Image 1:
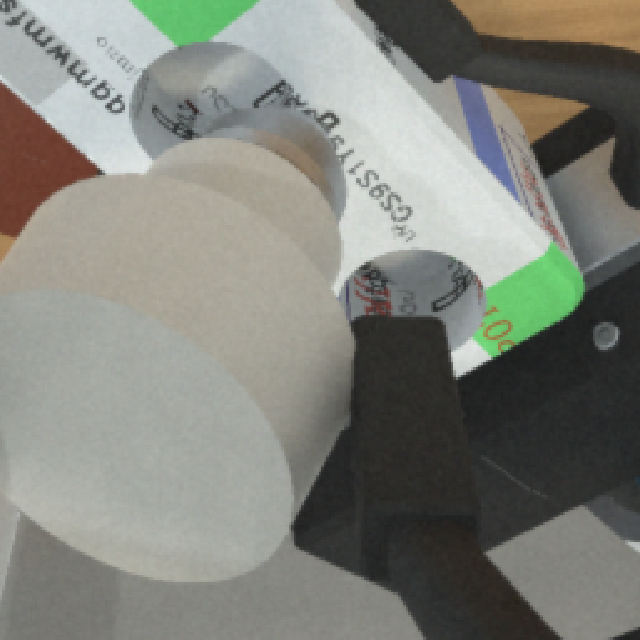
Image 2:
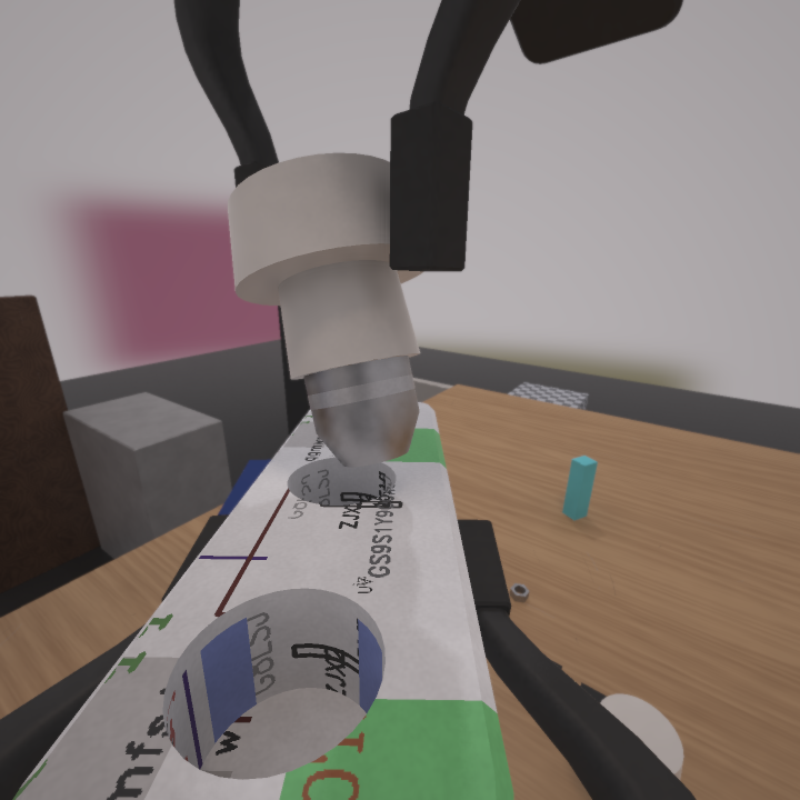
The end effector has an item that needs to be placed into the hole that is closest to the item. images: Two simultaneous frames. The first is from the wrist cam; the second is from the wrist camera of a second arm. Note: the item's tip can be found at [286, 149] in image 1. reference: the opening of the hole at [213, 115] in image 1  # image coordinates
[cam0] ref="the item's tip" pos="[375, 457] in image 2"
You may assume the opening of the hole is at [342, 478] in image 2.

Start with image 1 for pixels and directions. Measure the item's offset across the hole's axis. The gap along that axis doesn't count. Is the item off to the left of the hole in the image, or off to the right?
It's off to the right.
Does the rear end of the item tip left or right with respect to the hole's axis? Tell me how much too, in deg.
18° left
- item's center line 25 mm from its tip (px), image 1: [220, 260]
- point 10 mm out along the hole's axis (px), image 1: [207, 154]
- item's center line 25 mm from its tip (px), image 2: [351, 339]
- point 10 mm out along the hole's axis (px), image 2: [341, 437]
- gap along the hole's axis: 8.6 mm
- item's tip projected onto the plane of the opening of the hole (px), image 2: [376, 493]
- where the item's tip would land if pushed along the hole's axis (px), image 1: [286, 117]
